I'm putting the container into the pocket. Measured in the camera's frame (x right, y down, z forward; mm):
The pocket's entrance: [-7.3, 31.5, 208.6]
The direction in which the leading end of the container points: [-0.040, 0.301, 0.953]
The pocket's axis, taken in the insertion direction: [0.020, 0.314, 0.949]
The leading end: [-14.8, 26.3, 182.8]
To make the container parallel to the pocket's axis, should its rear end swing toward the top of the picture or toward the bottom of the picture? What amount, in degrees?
Up, 1°
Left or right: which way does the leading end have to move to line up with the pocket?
Right
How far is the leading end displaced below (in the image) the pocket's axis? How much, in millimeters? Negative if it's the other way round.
3.2
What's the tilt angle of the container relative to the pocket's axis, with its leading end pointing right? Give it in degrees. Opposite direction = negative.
-3
